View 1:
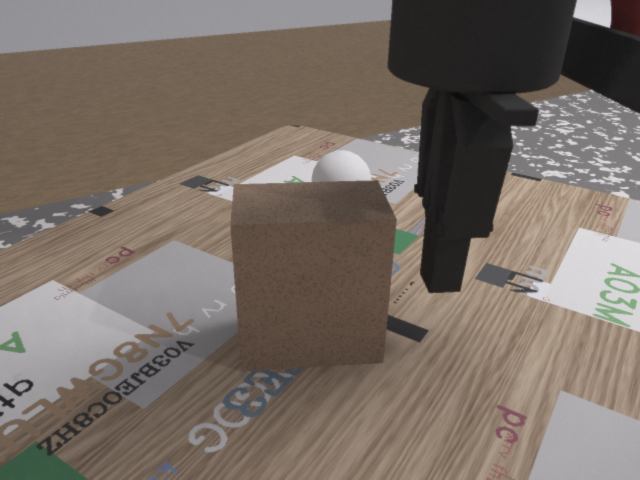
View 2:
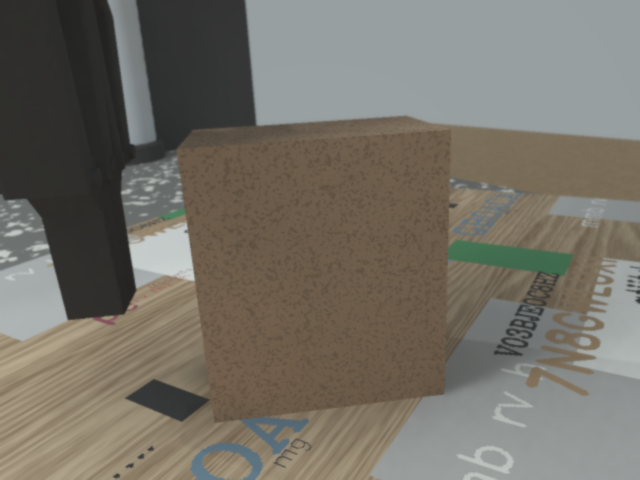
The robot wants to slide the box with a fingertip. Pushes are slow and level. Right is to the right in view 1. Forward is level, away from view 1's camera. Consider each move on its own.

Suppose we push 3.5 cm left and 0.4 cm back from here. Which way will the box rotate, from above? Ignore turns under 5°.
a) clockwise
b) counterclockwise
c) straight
c

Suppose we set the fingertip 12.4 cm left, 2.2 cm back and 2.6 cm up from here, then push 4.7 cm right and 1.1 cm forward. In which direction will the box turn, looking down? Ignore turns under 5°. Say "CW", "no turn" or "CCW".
no turn

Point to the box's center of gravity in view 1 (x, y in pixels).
(309, 275)

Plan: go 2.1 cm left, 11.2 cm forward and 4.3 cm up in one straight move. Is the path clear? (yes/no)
yes

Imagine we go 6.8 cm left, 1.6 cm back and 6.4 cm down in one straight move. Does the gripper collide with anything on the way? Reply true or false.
true

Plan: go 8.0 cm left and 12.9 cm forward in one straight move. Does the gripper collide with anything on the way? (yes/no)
yes

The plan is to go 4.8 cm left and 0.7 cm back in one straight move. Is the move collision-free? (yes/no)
no
